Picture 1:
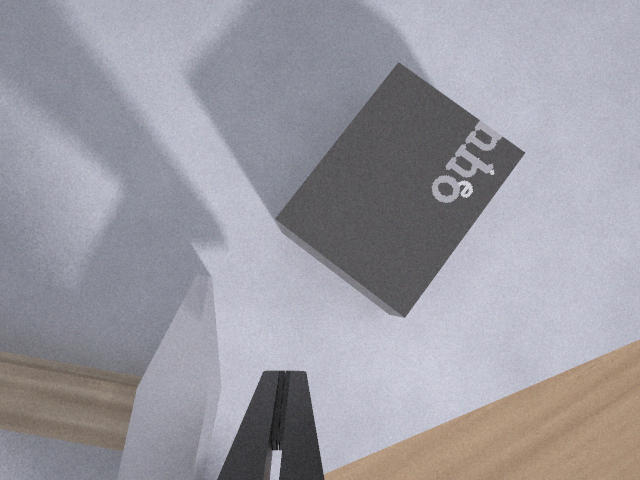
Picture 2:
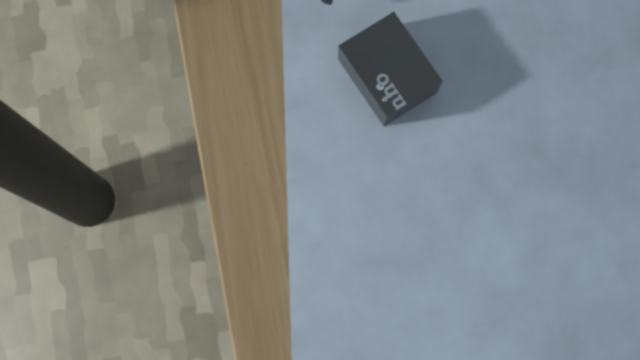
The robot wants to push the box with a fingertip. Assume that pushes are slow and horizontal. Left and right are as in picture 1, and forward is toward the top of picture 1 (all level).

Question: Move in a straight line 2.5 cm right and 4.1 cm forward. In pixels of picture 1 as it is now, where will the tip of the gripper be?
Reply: (358, 253)

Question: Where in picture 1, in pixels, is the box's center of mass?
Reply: (393, 196)

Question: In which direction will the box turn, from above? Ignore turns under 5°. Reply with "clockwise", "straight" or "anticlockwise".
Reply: straight

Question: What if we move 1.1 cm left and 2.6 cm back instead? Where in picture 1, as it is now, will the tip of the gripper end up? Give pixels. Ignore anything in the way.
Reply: (250, 454)

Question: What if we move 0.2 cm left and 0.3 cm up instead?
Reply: (278, 376)

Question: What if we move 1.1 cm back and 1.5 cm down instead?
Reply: (287, 399)

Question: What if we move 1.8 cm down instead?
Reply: (287, 367)
